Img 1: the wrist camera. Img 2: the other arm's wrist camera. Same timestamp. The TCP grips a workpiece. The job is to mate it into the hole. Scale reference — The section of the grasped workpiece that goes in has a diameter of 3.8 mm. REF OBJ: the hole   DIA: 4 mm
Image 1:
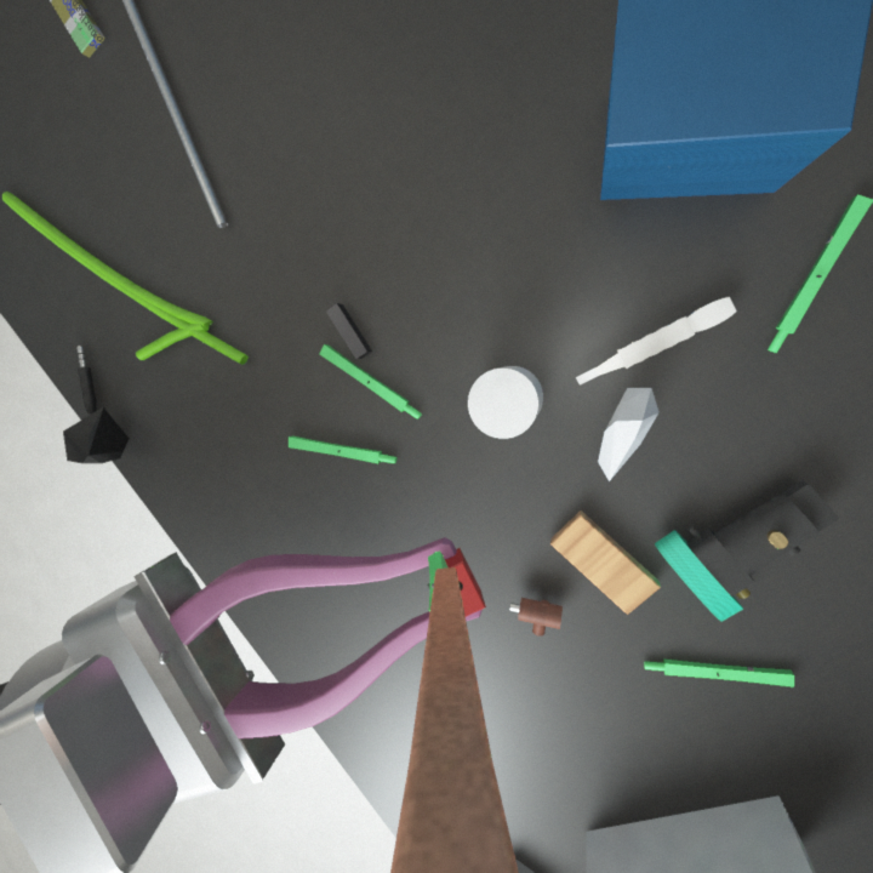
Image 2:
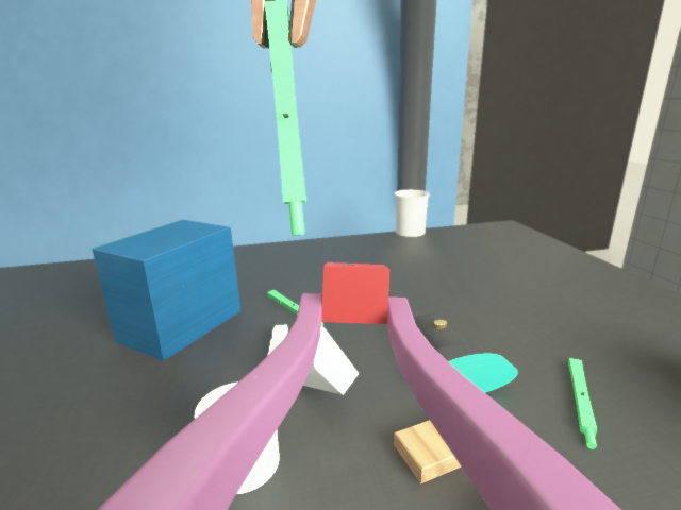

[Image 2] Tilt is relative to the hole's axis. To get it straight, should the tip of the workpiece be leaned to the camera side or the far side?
Lean it 3.8° to the far side.
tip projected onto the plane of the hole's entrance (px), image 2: [297, 262]
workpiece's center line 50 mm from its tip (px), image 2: [282, 64]
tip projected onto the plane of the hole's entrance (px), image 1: [436, 549]
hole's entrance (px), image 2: [348, 264]
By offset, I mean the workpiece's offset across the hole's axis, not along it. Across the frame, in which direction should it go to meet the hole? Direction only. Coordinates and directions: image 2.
right
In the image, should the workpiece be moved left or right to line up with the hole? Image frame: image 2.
Right
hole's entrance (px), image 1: [457, 586]
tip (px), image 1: [437, 557]
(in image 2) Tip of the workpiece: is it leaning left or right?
Right.
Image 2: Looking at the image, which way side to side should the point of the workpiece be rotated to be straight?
Left
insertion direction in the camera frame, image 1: [-0.03, -0.10, 0.99]
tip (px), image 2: [298, 234]
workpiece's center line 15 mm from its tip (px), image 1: [438, 566]
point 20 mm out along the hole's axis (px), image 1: [461, 611]
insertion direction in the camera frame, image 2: [-0.04, 1.00, 0.06]
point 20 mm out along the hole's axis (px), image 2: [351, 196]
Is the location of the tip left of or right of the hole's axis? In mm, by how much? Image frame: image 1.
left, 5 mm
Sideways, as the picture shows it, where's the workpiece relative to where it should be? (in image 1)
Too far left
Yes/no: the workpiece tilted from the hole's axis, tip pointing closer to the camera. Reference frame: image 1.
no
